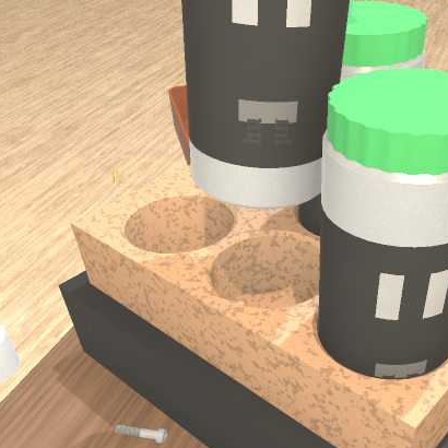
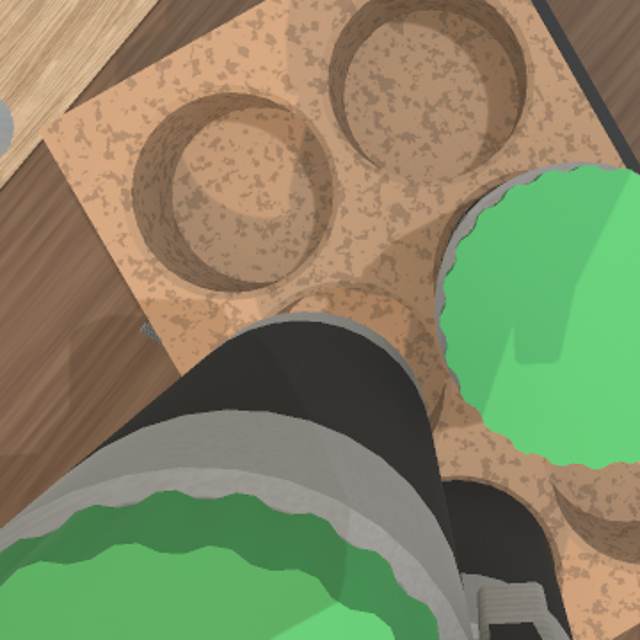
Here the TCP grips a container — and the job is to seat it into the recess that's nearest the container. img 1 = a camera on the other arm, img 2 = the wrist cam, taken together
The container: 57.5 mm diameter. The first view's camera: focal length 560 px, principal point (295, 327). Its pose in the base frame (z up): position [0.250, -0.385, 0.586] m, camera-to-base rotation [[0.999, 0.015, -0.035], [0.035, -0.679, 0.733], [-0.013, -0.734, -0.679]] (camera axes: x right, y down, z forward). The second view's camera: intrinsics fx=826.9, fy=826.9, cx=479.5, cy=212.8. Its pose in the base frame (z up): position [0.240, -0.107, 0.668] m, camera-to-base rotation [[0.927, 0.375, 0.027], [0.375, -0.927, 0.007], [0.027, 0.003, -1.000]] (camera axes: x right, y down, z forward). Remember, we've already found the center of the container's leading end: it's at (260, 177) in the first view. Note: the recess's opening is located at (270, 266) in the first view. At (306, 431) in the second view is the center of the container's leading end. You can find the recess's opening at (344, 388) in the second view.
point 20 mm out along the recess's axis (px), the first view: (268, 230)
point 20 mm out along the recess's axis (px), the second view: (334, 404)
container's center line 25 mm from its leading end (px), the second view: (294, 464)
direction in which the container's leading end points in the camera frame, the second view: [-0.11, -0.01, 0.99]
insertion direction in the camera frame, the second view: [-0.03, 0.00, 1.00]
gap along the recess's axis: 0.0473 m
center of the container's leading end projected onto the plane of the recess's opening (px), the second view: (335, 388)
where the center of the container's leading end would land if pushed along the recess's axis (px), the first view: (265, 267)
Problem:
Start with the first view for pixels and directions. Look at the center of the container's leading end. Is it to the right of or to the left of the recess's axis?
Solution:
left
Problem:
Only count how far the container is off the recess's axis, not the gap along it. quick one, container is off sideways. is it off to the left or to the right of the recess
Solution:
to the left
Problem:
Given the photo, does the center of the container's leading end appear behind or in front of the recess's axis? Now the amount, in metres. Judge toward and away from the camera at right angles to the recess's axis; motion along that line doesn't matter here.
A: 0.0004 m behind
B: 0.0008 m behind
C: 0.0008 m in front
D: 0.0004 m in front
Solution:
C
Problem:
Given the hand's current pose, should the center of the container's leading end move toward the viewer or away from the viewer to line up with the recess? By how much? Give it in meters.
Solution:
0.0008 m away
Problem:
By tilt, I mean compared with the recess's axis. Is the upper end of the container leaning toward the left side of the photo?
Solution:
No
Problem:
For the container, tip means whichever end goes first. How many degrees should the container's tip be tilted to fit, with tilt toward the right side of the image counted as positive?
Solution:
5°
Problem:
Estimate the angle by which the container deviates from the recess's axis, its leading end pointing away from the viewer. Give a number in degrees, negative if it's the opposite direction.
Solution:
-1
